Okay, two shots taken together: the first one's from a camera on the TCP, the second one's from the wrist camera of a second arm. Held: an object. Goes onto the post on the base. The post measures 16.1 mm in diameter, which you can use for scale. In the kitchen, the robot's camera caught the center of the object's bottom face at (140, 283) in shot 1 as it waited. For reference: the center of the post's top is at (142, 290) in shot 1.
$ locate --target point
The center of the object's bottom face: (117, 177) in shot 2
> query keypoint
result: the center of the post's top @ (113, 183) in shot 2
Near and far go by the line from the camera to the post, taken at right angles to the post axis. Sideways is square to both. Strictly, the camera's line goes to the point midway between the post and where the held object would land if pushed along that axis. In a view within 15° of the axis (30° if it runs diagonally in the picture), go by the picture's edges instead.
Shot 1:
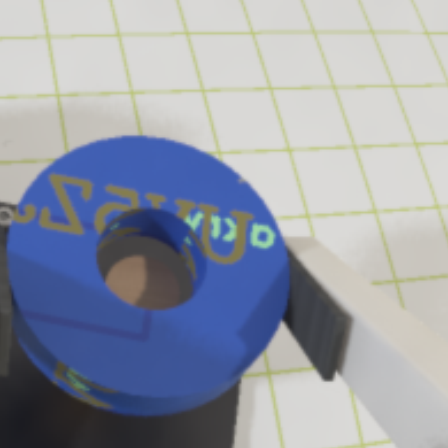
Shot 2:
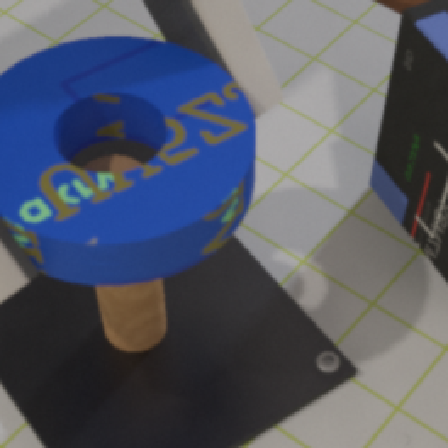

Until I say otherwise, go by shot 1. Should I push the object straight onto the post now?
Yes. It's lined up and straight, so push it straight on.
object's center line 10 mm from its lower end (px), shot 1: (150, 262)
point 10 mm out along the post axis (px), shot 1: (152, 269)
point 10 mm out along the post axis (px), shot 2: (107, 146)
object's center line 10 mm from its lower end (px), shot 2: (111, 140)
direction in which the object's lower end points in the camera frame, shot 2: [-0.02, 0.47, 0.88]
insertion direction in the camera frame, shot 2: [-0.02, 0.47, 0.88]
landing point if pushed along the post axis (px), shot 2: (118, 183)
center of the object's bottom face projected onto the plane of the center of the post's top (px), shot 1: (138, 286)
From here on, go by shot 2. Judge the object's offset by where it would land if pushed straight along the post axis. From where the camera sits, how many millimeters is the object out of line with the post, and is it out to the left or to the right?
1.1 mm, to the right
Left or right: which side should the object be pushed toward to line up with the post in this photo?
left
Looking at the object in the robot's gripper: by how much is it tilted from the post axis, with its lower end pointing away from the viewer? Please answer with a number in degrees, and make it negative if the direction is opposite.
-0.2
